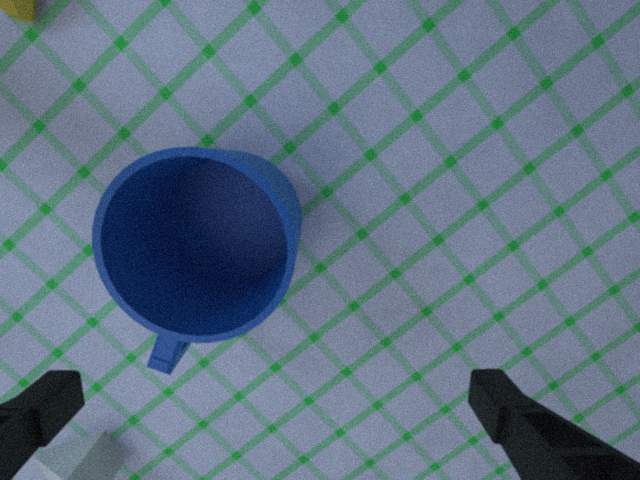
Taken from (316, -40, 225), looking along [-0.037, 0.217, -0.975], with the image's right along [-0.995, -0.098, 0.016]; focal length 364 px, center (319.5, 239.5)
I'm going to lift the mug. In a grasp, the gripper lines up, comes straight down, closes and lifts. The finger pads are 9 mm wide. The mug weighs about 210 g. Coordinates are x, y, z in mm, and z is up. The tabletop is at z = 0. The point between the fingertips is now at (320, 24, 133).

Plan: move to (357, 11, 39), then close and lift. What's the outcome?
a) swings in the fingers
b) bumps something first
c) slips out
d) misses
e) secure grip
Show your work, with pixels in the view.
Open fingertips: (121, 249) and (330, 250)
Their height above the table: 39 mm
Way in: clear.
The fingers overlap it by 41 mm from their tips.
Width at the pads: 81 mm
Once gripped, the pads press on it about 5° from head-on.
Weight: about 210 g
Center of mass: (218, 239), 4 mm horizontally from the middle of where it's gripped
The pads can hold that.
Answer: e
